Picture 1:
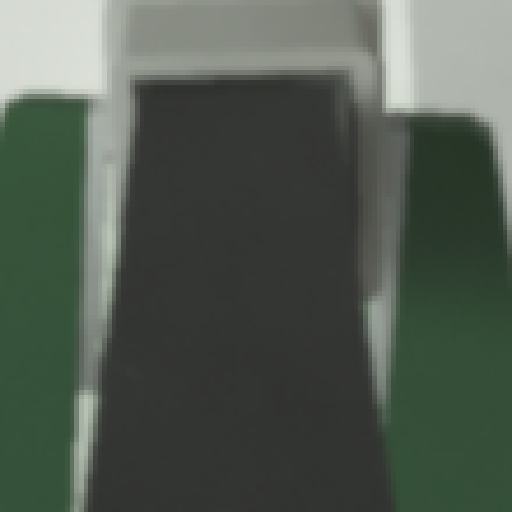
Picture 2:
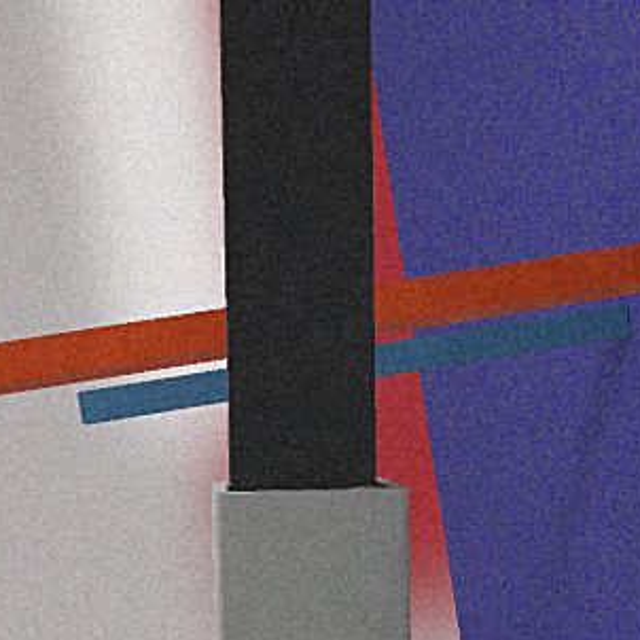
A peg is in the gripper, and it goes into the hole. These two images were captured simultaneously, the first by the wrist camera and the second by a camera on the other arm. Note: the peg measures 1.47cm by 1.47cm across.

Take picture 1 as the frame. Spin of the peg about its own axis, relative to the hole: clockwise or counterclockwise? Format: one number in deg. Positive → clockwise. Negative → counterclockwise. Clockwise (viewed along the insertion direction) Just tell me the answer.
0

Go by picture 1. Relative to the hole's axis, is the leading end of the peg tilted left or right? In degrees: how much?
0°

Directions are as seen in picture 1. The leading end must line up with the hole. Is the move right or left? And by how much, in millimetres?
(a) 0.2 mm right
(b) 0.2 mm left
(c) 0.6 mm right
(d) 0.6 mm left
c

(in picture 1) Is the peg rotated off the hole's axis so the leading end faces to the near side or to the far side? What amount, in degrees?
0°
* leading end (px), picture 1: (238, 186)
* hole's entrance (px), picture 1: (247, 181)
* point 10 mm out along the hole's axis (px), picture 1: (247, 220)
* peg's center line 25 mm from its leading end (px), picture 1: (239, 289)
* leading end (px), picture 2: (299, 483)
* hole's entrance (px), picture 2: (305, 485)
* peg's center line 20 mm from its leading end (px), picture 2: (296, 293)
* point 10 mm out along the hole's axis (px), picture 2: (303, 390)
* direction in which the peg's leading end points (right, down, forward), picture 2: [0.01, 1.00, 0.08]
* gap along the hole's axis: 0.2 mm
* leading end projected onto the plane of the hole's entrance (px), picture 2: (299, 485)
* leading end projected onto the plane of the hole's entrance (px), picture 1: (238, 185)
